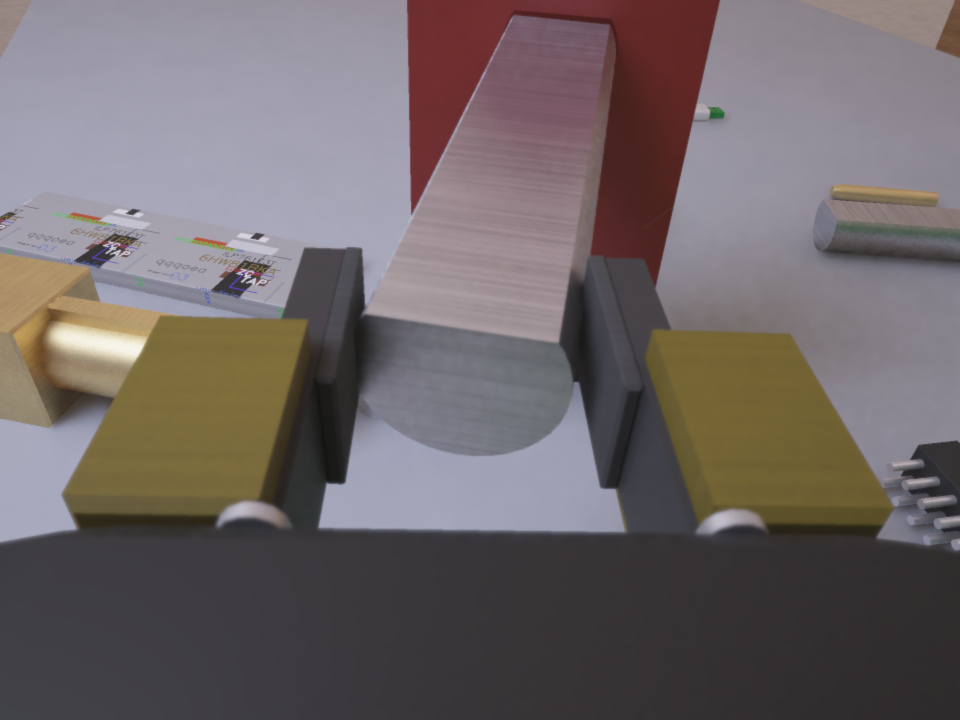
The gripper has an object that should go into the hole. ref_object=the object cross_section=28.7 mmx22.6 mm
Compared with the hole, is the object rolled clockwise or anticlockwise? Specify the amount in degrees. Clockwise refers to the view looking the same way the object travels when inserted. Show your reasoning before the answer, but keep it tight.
Across its leading end, its midline runs from [501, 48] to [614, 60]
Matched to the hole, that would run from [501, 49] to [614, 59]
So it's rolled about 1° clockwise
Answer: Clockwise, 1°
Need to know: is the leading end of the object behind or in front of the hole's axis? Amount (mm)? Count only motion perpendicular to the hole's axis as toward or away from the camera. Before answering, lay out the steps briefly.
Leading end at [557, 54], hole at [558, 51]
Gap along the axis ≈ 2.4 mm
Pushed straight in, it lands at [558, 51]
Its miss has a component of 0.6 px away from the viewer
Scale that way ≈ 4.14 px/mm
Offset = 0.6 / 4.14 = 0.1 mm
Answer: Behind, 0.1 mm
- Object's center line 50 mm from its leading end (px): [532, 137]
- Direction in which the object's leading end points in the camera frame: [0.18, -0.64, 0.74]
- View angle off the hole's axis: 15°
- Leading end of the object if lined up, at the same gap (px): [557, 53]
